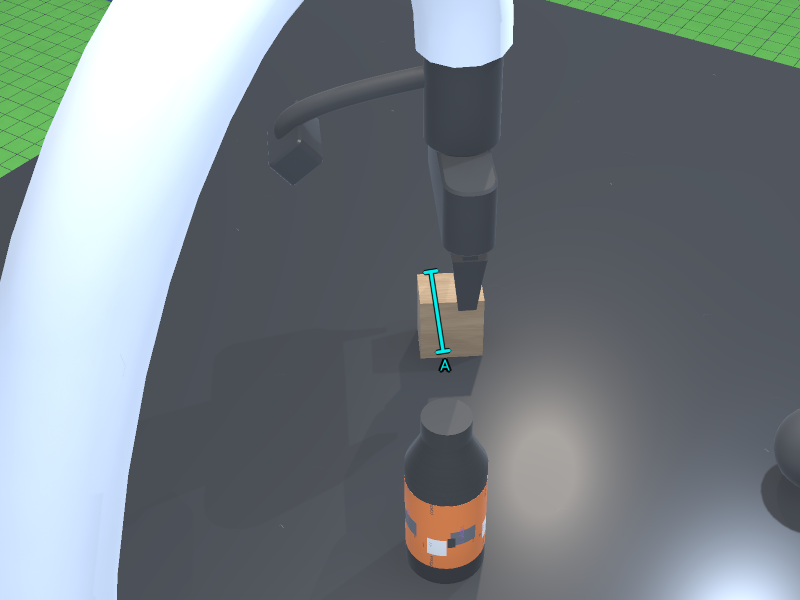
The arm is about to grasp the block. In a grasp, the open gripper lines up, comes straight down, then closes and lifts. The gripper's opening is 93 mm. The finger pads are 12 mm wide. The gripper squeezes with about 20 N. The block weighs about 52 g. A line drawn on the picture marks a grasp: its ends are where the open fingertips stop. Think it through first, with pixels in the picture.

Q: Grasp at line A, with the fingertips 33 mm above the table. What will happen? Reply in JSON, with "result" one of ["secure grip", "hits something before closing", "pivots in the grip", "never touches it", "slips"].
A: Open fingertips: (430, 271) and (443, 351)
Way in: clear.
The fingers overlap it by 21 mm from their tips.
Width at the pads: 34 mm
Once gripped, the pads press on it head-on.
Weight: about 52 g
Center of mass: (449, 315), 10 mm horizontally from the middle of where it's gripped
The pads can hold that.
Answer: {"result": "secure grip"}
